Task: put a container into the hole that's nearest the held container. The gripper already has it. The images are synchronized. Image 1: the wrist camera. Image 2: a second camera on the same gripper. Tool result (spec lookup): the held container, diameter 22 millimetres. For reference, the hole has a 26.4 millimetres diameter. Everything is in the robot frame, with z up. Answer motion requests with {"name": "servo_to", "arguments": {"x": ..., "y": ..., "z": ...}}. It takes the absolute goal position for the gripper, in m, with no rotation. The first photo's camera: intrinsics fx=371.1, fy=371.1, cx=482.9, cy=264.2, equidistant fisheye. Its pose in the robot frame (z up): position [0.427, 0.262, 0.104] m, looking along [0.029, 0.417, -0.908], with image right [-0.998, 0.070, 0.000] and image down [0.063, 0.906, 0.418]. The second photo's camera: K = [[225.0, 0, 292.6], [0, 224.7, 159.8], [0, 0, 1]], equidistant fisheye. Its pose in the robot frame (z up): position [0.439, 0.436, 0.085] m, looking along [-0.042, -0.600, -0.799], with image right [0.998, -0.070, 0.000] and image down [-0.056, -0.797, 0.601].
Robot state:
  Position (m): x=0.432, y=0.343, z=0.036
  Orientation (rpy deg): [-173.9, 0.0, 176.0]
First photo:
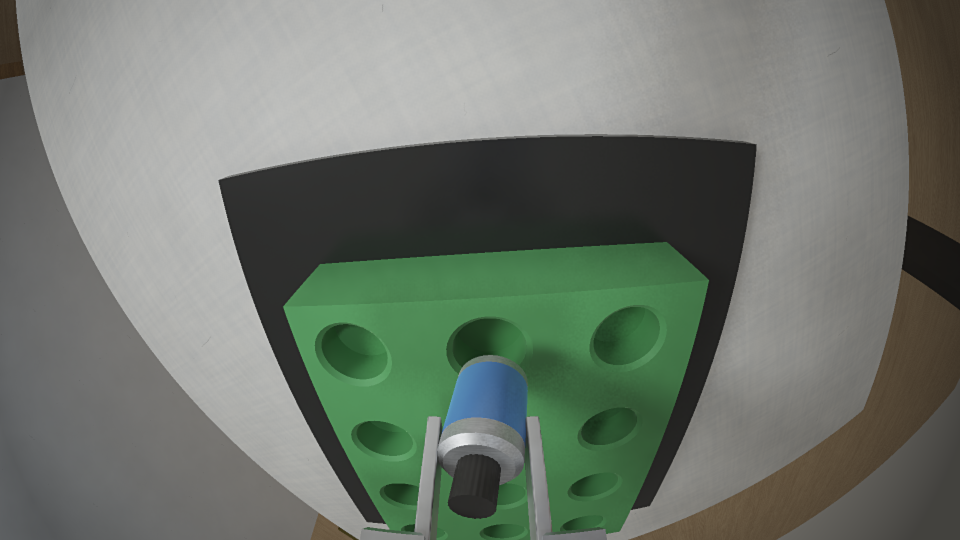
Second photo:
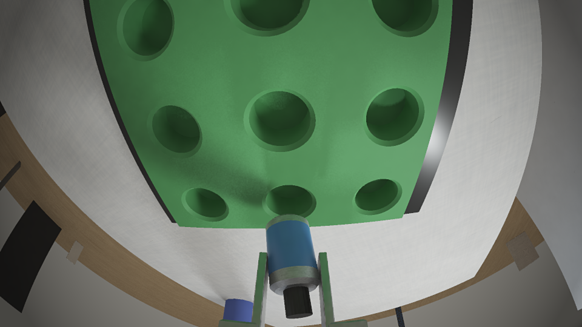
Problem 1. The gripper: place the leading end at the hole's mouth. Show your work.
Now at x=0.432, y=0.343, z=0.036
Move by x=0.001, y=0.000, z=-0.014
x: 0.432 + 0.001 = 0.433
y: 0.343 + 0.000 = 0.343
z: 0.036 - 0.014 = 0.022
Answer: {"name": "servo_to", "arguments": {"x": 0.433, "y": 0.343, "z": 0.022}}
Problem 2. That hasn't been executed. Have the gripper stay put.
{"name": "servo_to", "arguments": {"x": 0.432, "y": 0.343, "z": 0.036}}
